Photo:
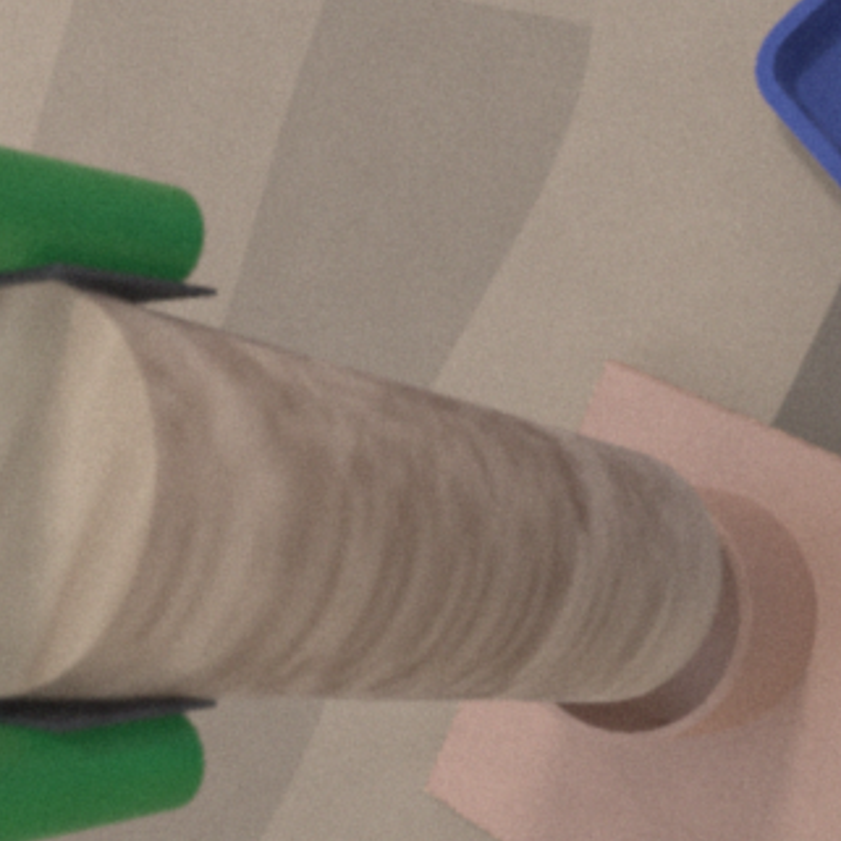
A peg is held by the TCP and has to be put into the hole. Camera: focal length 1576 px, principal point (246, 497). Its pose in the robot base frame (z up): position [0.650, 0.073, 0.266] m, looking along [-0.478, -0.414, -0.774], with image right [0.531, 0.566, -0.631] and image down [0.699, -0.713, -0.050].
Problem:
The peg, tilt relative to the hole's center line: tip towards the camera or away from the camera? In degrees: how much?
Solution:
0 deg
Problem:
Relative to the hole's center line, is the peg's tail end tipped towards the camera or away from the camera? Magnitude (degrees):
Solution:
0 deg
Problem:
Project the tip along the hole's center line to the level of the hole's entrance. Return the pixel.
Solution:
(641, 574)
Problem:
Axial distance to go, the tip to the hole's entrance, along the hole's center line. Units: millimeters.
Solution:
12.1 mm
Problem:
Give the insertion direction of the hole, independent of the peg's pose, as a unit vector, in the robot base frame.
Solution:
[0.00, 0.00, -1.00]
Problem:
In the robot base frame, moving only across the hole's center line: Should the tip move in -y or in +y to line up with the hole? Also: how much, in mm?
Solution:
-y, 5.3 mm
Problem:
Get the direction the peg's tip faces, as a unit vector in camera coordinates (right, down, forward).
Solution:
[0.63, 0.10, 0.77]
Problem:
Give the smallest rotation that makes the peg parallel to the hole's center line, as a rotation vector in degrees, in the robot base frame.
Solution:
[2, 2, 0]
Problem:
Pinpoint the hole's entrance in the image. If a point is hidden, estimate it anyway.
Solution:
(621, 610)
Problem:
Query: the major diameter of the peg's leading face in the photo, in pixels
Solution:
255 px
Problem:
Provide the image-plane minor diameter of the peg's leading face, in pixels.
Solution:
233 px
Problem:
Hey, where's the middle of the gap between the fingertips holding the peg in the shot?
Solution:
(132, 497)
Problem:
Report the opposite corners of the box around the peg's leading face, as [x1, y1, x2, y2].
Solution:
[487, 446, 721, 700]
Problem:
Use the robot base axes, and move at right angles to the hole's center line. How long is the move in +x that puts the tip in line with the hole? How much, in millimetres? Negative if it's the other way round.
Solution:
+1.4
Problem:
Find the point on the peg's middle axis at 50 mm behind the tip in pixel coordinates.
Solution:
(367, 539)
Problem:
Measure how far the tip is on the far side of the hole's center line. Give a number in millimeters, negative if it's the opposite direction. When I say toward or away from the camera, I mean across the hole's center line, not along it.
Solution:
-2.9
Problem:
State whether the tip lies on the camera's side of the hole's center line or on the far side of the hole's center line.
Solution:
camera's side
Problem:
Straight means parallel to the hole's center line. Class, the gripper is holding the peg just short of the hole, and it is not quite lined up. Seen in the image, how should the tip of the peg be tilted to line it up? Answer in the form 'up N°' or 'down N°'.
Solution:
up 3°
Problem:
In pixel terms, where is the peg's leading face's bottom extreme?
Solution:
(596, 701)
